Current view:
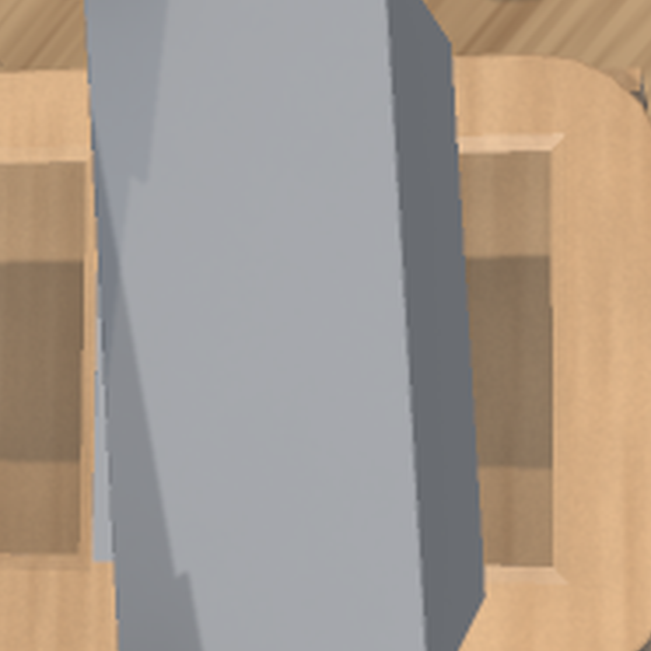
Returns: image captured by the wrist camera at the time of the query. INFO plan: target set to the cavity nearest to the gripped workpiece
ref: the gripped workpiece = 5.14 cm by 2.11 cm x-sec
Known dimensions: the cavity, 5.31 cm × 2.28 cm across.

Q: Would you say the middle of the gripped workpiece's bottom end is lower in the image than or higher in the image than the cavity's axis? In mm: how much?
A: higher, 0.3 mm
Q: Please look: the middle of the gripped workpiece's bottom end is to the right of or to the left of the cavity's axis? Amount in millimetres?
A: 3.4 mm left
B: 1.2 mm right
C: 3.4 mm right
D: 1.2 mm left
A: D
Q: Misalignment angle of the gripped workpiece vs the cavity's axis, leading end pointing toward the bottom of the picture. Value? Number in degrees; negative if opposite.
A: -4
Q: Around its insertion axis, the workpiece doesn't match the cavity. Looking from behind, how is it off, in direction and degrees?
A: Counter-clockwise by 3°
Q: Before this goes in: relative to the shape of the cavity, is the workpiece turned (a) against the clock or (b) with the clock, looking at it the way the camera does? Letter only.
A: a
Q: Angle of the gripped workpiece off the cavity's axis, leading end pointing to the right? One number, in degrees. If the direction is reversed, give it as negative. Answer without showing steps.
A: -2
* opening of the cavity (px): x=462, y=356
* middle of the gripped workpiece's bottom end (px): x=356, y=323
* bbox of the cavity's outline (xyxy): [373, 149, 553, 567]
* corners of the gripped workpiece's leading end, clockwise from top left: x=231, y=61, x=451, y=43, x=485, y=595, x=261, y=602
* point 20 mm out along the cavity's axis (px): x=441, y=349
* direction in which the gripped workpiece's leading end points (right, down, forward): [0.19, 0.04, 0.98]
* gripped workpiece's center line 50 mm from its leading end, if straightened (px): x=230, y=284
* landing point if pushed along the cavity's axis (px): x=452, y=353
